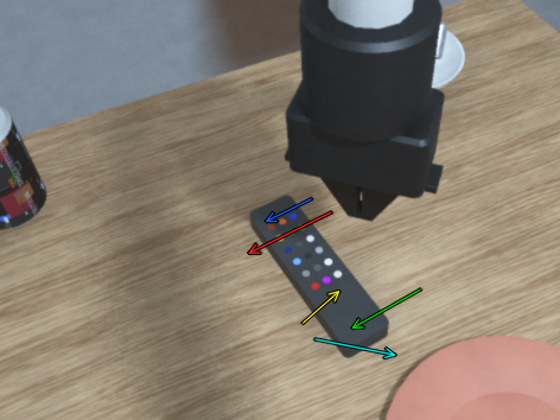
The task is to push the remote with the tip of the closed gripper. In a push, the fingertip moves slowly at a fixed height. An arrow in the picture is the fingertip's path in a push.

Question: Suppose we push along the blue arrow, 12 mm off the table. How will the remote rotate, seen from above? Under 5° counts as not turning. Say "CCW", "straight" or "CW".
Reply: CCW
